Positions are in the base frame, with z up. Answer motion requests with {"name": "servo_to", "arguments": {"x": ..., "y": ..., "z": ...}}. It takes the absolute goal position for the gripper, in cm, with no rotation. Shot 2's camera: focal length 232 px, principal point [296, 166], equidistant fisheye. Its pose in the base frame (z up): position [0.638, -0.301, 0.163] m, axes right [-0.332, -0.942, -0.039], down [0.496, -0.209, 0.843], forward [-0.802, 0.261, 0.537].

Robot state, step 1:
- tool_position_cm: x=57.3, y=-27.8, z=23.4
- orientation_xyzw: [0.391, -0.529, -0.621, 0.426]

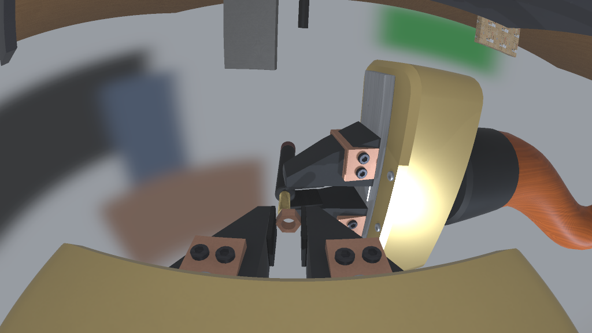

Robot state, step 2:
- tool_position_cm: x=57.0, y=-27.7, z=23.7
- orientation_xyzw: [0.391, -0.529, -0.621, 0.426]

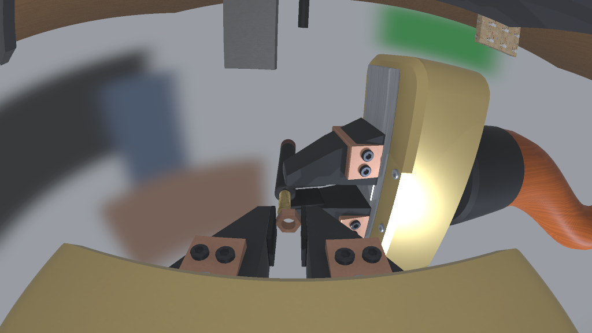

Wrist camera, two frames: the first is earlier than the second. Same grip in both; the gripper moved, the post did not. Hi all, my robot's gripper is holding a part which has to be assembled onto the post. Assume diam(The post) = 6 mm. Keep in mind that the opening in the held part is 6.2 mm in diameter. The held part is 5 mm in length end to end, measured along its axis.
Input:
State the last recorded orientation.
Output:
[0.391, -0.529, -0.621, 0.426]
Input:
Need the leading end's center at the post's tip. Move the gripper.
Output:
{"name": "servo_to", "arguments": {"x": 56.8, "y": -27.4, "z": 23.7}}
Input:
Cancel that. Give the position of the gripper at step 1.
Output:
x=57.3, y=-27.8, z=23.4
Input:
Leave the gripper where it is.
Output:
{"name": "servo_to", "arguments": {"x": 57.0, "y": -27.7, "z": 23.7}}
